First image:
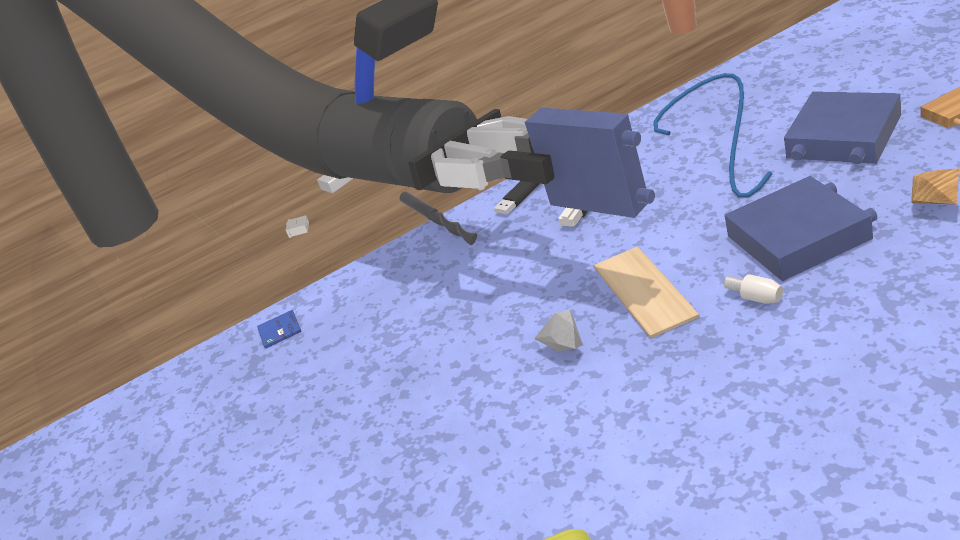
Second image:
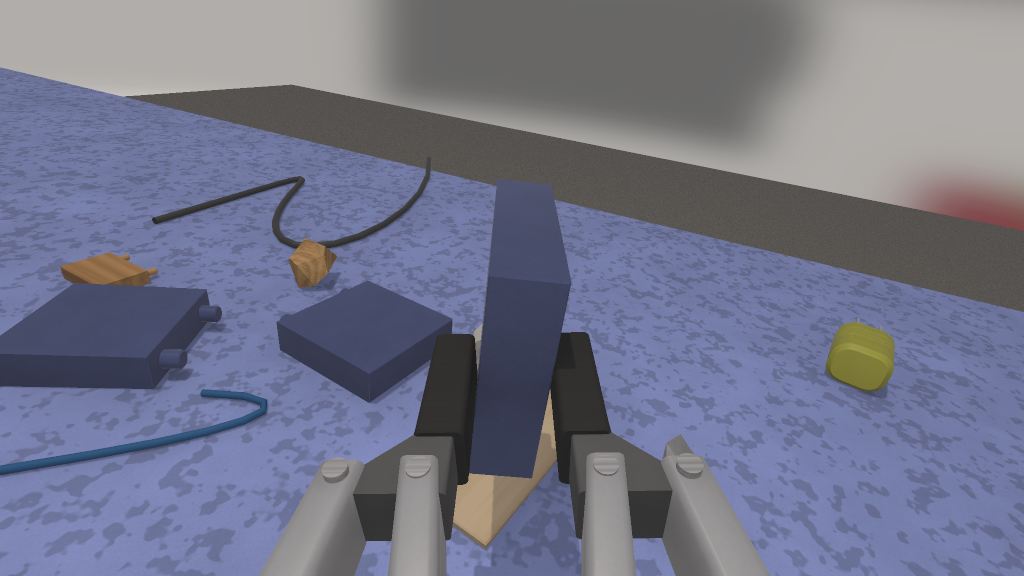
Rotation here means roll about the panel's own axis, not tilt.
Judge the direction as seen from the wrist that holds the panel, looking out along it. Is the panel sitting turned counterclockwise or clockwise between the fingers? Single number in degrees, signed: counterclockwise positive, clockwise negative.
-8
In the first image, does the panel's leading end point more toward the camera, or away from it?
toward
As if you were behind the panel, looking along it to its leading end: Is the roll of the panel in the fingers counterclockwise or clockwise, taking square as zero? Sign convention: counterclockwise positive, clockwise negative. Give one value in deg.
-8
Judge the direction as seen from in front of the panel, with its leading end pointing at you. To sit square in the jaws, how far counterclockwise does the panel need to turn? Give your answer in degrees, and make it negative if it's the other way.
-8
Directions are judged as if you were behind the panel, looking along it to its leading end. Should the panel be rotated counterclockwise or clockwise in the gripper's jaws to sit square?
counterclockwise
